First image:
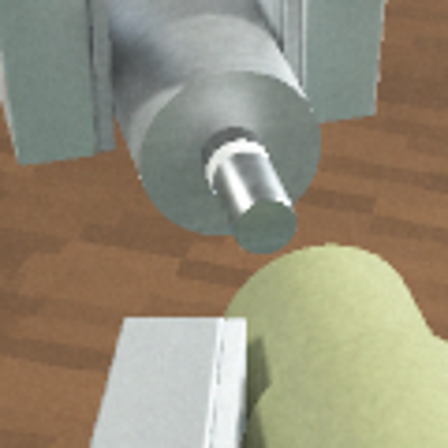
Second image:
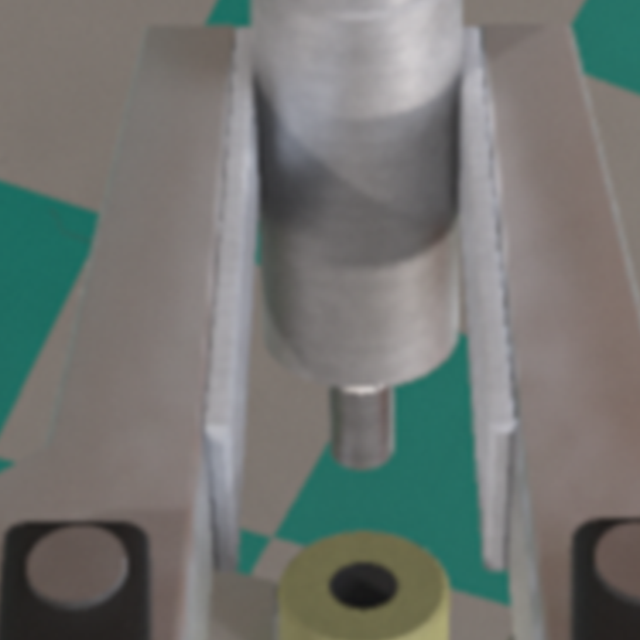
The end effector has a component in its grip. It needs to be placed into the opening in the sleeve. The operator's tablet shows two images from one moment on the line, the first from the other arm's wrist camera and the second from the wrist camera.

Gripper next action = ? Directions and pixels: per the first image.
It's lined up and straight, so slide it straight in.
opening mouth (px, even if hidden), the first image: (315, 327)
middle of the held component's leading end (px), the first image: (266, 227)
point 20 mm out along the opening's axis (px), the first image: (244, 176)
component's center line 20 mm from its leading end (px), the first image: (203, 96)
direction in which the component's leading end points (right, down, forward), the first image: [0.28, 0.53, -0.80]
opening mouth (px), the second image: (363, 585)
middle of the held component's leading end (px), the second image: (361, 449)
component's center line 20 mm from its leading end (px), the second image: (359, 214)
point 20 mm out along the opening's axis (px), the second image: (362, 368)
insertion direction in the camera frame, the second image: [0.00, 0.90, 0.45]
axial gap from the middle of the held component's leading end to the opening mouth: 12.8 mm
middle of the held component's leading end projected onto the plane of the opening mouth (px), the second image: (362, 585)
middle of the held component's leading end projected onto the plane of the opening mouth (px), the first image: (313, 327)
